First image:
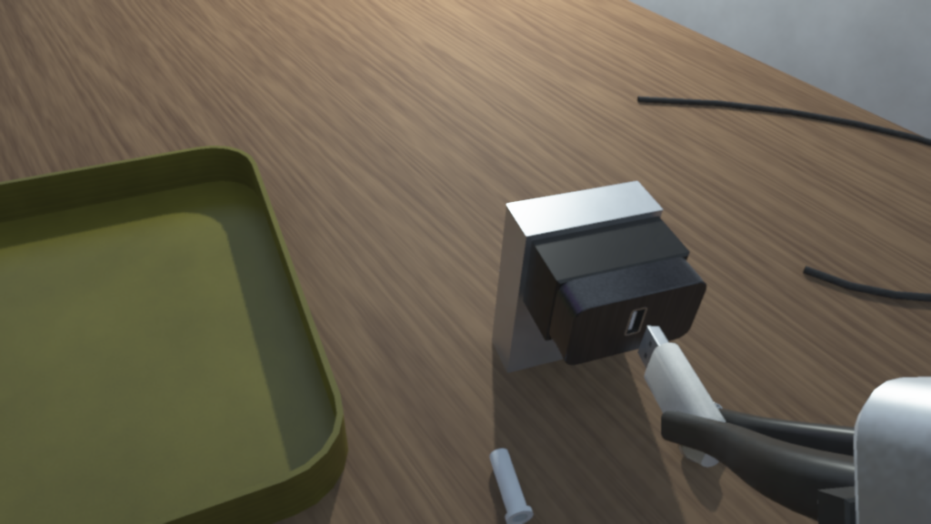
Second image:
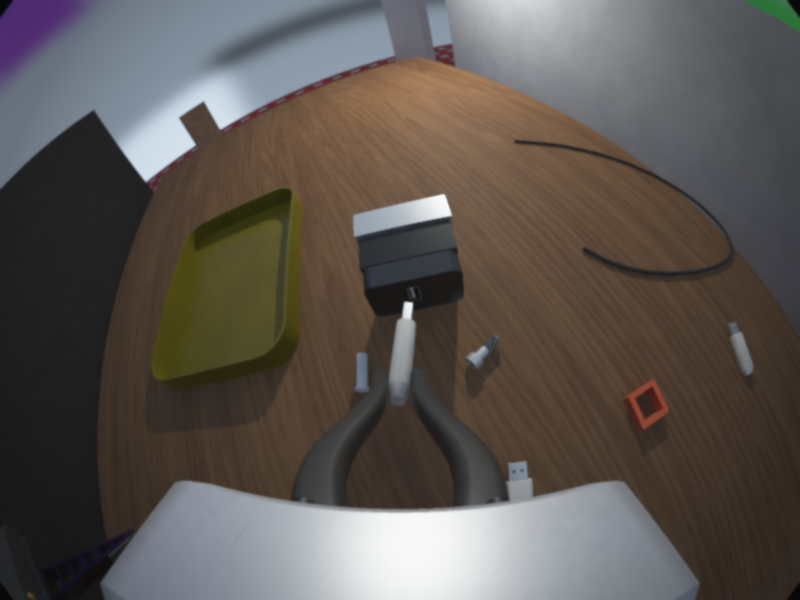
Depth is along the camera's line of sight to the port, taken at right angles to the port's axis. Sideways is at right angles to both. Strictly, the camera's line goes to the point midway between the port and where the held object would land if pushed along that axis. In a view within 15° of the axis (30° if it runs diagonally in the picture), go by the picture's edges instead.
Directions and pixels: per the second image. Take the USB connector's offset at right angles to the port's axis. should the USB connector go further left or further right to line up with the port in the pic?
further right

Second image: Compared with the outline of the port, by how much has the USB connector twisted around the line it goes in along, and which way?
Clockwise, 9°.

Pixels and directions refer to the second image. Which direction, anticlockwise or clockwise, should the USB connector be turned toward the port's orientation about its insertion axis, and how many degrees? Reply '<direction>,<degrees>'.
anticlockwise,9

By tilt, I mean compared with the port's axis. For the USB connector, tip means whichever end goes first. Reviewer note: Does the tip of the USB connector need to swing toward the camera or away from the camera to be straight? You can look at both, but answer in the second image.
The tip needs to swing 9° toward the camera.

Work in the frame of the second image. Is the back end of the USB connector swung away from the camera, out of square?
No

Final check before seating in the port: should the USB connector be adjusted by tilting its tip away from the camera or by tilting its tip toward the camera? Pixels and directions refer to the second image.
It should be adjusted by tilting its tip 9° toward the camera.

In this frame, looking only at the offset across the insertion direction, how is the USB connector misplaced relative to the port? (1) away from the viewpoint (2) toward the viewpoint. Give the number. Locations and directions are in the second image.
2

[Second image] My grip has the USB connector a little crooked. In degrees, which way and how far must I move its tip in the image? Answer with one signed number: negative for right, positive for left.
12°

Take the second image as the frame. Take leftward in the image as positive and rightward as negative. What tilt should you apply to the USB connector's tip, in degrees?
12°

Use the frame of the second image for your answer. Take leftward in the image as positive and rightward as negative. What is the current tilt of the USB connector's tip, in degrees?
-12°
